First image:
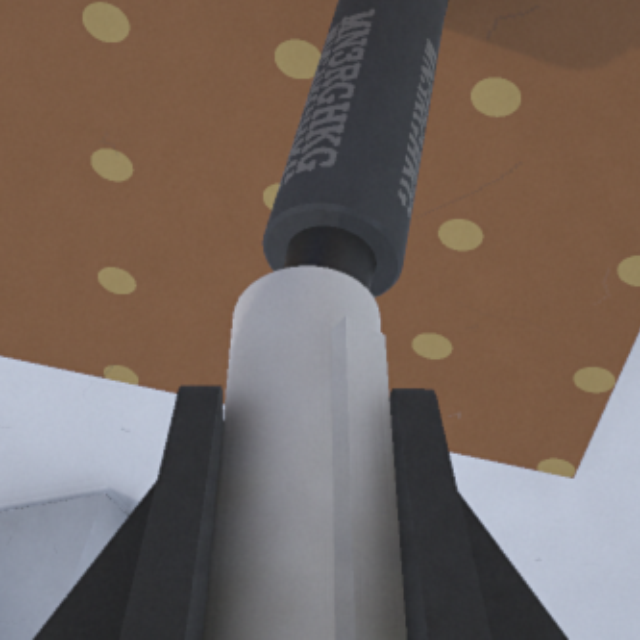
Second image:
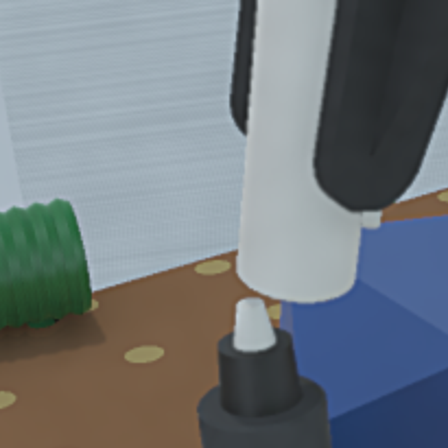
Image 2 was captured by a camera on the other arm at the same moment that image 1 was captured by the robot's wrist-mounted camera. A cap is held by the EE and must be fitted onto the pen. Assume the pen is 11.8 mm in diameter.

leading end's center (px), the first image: [306, 319]
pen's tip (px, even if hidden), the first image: [309, 349]
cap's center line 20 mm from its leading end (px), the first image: [304, 471]
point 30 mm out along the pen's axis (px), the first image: [248, 602]
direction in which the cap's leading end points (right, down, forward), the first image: [-0.03, -0.53, 0.85]
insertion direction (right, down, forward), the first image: [0.16, -0.59, 0.79]
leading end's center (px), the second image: [295, 274]
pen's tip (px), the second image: [250, 302]
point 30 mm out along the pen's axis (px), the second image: [225, 87]
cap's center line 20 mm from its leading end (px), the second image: [309, 139]
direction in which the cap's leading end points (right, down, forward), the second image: [-0.10, 0.79, 0.61]
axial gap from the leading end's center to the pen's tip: 1.8 mm
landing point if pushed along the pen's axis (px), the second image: [296, 286]
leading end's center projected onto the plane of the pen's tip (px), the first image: [309, 306]
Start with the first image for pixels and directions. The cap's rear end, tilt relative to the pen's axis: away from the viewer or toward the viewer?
toward
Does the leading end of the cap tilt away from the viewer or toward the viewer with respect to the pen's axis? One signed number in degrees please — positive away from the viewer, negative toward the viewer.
7
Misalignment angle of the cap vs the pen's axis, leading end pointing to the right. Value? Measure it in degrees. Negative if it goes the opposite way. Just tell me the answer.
-10
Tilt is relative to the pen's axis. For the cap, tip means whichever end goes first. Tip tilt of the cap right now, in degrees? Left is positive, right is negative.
+10°
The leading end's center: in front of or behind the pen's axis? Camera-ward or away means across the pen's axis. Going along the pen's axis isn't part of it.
in front
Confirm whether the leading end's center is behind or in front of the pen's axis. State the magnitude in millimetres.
7.7 mm in front
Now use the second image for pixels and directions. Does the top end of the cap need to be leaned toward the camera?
No
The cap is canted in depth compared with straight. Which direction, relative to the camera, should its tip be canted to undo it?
Toward the camera
